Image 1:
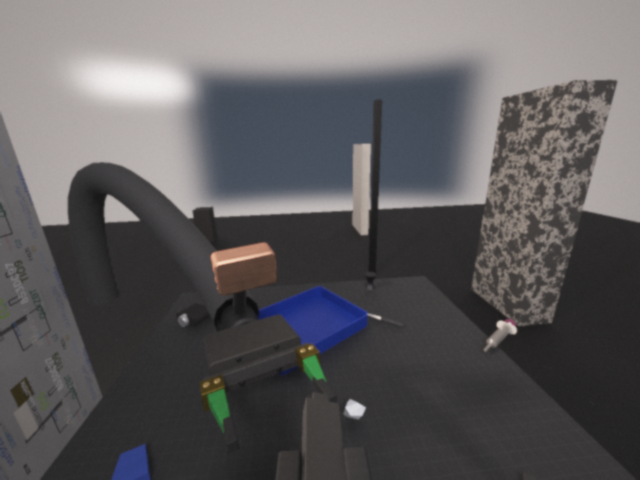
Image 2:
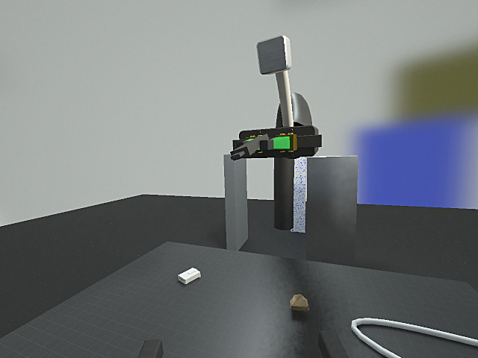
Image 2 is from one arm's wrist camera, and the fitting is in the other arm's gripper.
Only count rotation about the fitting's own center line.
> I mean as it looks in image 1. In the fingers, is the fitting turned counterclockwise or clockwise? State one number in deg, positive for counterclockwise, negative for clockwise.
-15
